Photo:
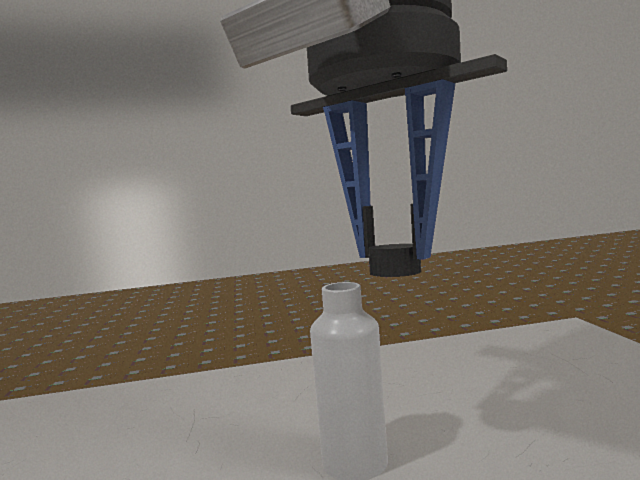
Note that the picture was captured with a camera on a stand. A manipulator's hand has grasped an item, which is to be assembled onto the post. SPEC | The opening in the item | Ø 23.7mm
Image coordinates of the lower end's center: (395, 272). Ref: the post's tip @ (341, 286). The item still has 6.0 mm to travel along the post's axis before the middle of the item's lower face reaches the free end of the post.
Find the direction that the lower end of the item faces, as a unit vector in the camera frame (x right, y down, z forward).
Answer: [0.07, 1.00, 0.07]
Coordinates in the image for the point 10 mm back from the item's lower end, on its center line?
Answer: (394, 255)
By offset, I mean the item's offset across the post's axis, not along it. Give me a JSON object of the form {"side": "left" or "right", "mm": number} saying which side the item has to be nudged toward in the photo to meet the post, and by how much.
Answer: {"side": "left", "mm": 30.9}
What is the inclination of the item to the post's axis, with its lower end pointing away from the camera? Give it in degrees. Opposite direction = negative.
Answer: -4
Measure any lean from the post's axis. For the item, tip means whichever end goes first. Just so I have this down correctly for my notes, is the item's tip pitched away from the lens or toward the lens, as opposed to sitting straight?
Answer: Toward
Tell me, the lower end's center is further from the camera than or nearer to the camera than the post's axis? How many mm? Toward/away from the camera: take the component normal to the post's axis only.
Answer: Hard to tell from this view: somewhere between 5.0 mm nearer and 6.0 mm further. I'd look again from closer, or from another side.
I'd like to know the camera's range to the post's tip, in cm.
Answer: 28.0 cm
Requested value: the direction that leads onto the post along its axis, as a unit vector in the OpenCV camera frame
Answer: [0.08, 0.99, 0.14]
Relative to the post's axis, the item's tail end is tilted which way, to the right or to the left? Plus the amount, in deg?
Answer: 1° right
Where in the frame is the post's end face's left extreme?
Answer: (322, 287)
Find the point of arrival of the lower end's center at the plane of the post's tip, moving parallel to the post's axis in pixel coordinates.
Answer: (396, 283)
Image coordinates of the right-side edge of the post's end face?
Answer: (359, 285)
